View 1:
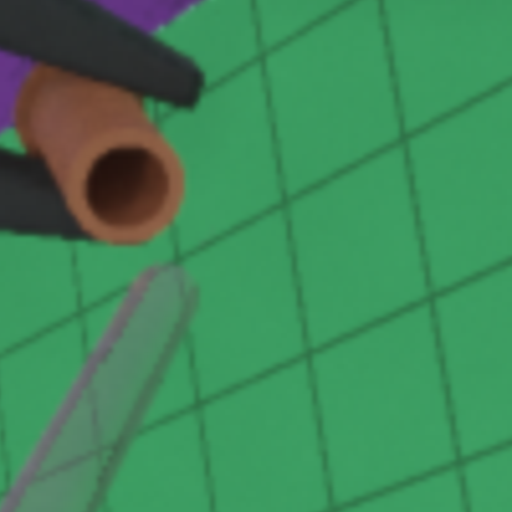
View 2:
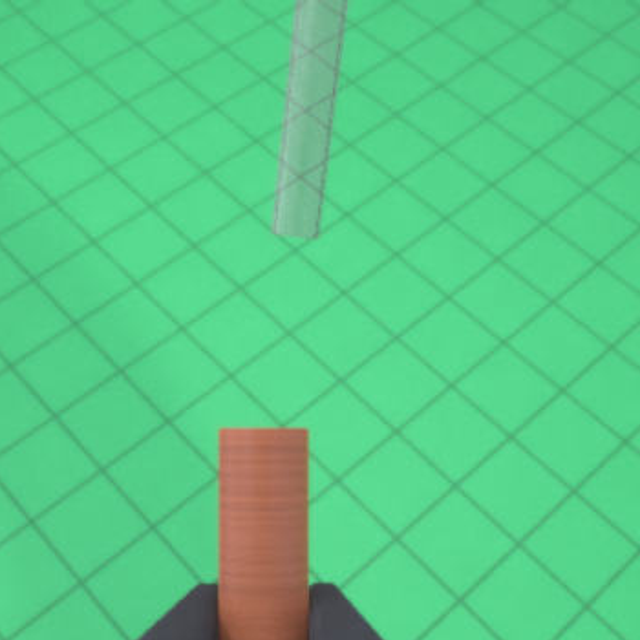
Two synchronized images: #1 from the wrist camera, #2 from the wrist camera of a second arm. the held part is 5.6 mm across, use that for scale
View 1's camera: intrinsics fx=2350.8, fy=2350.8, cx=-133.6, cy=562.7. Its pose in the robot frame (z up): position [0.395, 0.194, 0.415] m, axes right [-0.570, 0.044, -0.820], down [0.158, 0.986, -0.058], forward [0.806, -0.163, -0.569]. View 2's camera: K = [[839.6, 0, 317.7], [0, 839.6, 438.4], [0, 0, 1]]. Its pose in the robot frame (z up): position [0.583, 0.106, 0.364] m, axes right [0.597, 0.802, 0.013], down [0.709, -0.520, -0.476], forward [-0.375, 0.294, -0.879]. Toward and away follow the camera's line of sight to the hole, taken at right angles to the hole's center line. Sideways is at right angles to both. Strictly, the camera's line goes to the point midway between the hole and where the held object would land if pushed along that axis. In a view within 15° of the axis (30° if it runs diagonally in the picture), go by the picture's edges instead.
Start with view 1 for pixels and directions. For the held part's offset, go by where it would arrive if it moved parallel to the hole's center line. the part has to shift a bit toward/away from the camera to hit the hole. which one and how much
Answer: toward, 3.2 mm
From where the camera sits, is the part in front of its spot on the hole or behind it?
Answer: behind
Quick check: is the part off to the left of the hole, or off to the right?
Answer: It's off to the left.
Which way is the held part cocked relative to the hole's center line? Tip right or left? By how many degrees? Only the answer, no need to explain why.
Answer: right, 16°
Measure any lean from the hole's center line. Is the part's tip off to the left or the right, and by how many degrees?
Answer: The right, 16°
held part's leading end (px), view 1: (165, 297)
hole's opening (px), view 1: (126, 187)
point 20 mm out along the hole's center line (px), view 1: (162, 243)
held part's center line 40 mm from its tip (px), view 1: (68, 476)
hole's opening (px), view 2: (263, 428)
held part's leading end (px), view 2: (295, 235)
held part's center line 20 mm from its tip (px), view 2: (316, 47)
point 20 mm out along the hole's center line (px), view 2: (263, 252)
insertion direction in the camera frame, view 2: [0.00, 1.00, -0.01]
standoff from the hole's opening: 22.2 mm
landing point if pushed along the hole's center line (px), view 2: (295, 428)
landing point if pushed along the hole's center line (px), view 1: (125, 229)
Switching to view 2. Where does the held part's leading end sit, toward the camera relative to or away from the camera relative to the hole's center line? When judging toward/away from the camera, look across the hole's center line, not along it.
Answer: away
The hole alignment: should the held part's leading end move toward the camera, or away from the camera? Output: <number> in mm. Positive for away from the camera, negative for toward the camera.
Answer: -1.1
